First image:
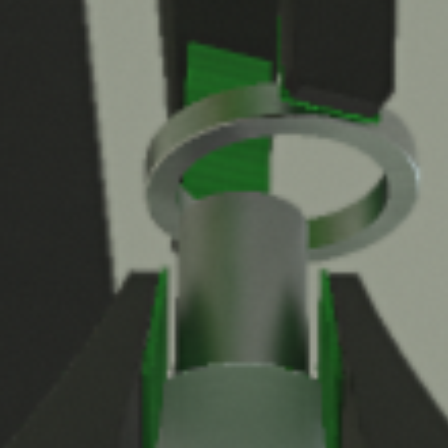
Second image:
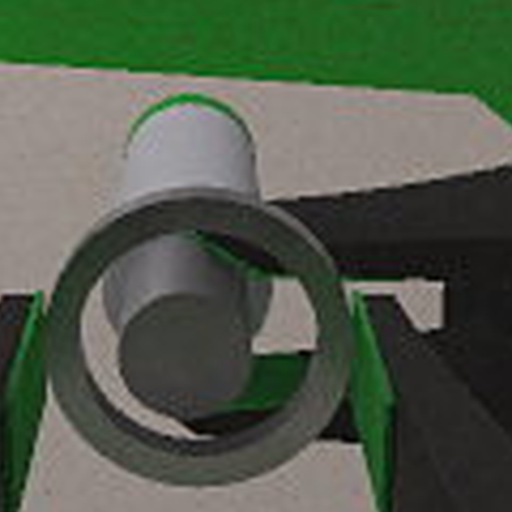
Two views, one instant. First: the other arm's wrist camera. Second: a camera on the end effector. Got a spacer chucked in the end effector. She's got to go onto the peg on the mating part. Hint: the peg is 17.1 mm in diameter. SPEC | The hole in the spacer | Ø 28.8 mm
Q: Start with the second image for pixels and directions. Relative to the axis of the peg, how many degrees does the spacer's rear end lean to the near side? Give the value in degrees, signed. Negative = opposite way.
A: -1

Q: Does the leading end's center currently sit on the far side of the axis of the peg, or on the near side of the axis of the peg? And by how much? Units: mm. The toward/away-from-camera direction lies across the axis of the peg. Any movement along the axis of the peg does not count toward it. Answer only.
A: 5.1 mm to the near side

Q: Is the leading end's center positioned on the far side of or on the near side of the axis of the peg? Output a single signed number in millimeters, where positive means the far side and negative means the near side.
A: -5.1

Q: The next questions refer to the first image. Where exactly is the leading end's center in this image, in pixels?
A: [282, 197]

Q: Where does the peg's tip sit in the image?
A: [242, 225]

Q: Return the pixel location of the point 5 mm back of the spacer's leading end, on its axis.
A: [280, 166]

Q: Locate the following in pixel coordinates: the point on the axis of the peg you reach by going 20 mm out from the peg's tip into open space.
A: [243, 103]

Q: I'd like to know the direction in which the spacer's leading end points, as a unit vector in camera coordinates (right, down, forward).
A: [0.02, 0.86, -0.52]

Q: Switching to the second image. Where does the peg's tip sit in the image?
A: [185, 356]

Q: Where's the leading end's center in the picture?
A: [199, 331]

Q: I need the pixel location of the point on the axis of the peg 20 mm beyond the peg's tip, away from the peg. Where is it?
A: [183, 418]

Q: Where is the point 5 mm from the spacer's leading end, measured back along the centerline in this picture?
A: [198, 346]

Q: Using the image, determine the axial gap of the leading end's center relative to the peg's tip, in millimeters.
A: 4.7

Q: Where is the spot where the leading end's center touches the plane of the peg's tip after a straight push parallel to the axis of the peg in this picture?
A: [199, 318]

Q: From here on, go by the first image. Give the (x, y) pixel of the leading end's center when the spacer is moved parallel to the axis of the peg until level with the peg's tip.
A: [282, 226]

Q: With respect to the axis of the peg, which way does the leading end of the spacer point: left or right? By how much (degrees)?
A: 1 degree right
